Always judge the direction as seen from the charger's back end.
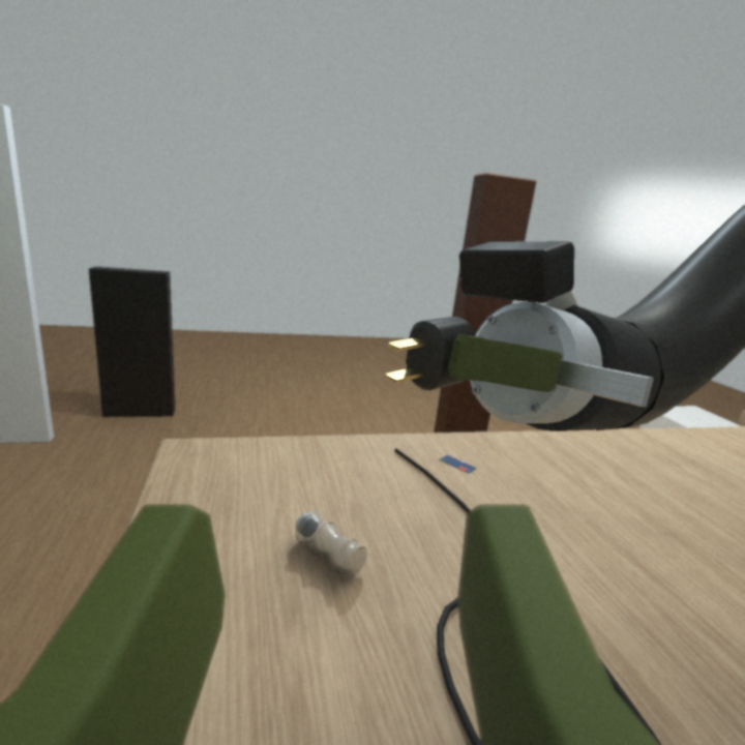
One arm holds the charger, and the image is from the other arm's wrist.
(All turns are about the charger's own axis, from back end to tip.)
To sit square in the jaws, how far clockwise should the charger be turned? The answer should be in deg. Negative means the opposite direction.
5.9
